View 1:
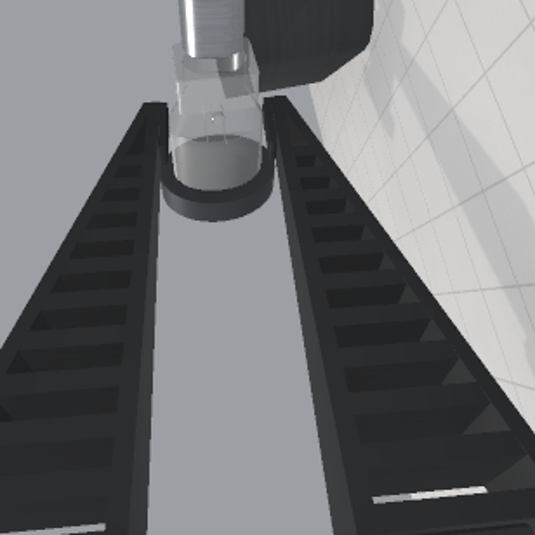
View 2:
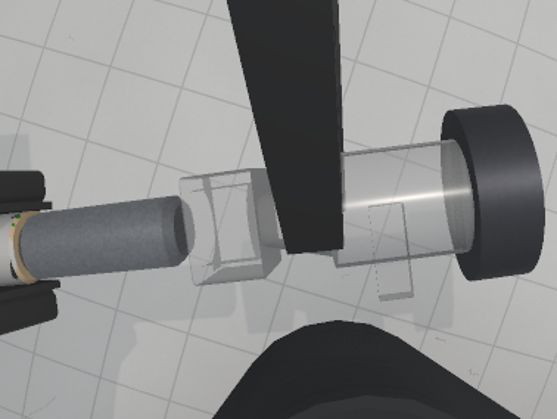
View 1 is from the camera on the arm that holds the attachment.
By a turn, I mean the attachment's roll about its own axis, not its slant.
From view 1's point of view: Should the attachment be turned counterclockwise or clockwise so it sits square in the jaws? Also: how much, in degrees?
Clockwise, 5°
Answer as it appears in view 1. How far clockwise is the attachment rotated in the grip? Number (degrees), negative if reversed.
-5
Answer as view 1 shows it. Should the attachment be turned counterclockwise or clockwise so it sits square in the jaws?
Clockwise
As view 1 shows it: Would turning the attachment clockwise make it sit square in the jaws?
Yes
